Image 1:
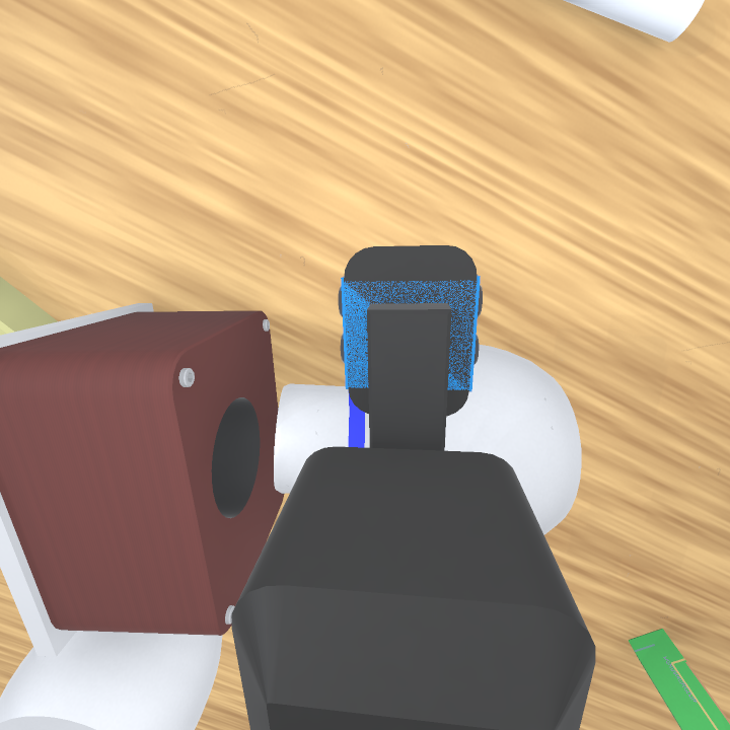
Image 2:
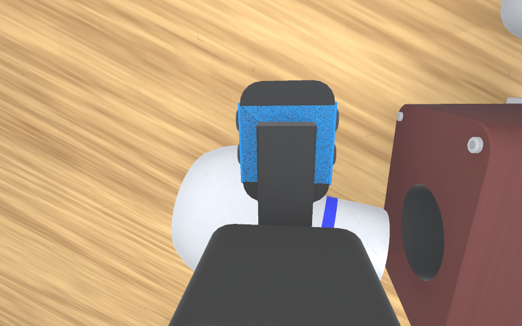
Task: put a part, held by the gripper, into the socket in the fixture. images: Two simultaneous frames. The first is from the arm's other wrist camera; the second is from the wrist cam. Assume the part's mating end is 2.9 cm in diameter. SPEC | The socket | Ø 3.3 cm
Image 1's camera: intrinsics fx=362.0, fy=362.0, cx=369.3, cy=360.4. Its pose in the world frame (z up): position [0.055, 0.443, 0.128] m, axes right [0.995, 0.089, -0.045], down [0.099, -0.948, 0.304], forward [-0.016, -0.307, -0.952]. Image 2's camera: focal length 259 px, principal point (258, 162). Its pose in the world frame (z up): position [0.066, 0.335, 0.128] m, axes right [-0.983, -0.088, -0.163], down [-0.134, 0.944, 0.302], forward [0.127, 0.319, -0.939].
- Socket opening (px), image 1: (239, 455)
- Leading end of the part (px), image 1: (281, 436)
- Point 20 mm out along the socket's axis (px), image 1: (308, 456)
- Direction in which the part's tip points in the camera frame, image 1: [-0.99, -0.06, -0.13]
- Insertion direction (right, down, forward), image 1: [-1.00, 0.00, 0.05]
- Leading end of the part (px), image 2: (378, 247)
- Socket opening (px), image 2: (418, 230)
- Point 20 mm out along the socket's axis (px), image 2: (359, 226)
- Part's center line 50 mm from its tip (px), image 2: (250, 215)
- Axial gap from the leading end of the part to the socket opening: 13.2 mm
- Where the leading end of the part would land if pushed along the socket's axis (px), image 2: (417, 250)
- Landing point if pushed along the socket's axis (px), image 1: (233, 436)
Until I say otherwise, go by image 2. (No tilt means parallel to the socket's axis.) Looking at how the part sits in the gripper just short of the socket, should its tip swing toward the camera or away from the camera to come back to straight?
Its tip should swing 3.7° away from the camera.
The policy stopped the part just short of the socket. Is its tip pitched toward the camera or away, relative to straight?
Its tip is pitched toward the camera.
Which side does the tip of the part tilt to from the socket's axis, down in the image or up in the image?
Down
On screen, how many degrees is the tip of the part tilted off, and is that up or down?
10.1°, down
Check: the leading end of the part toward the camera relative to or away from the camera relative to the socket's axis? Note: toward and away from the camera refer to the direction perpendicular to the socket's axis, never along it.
Away
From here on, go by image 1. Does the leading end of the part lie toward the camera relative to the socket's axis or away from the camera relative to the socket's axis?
Toward
